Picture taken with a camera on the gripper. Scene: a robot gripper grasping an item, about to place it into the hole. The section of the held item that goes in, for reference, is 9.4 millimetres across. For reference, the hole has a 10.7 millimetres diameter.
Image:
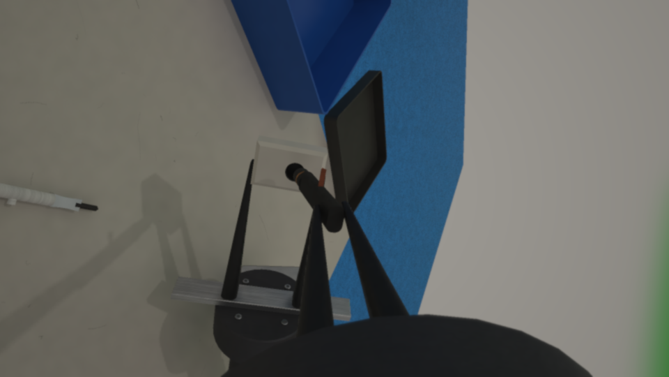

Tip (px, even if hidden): (301, 175)
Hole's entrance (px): (295, 172)
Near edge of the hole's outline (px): (295, 163)
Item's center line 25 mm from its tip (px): (311, 188)
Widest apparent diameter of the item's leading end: 16 px
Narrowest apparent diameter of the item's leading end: 15 px
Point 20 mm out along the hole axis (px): (294, 183)
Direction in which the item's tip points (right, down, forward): [-0.28, -0.29, 0.91]
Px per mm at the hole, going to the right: 1.7
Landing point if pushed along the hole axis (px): (301, 169)
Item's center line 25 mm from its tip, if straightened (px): (301, 191)

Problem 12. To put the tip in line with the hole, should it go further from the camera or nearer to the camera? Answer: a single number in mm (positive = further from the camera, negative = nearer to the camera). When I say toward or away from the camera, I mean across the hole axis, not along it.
1.8

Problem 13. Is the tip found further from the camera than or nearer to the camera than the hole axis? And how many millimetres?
Nearer, 1.8 mm

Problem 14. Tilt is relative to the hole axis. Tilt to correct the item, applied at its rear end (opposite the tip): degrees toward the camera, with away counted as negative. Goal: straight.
-2°

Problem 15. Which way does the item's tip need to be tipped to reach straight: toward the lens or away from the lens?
Toward the lens, by 2°.
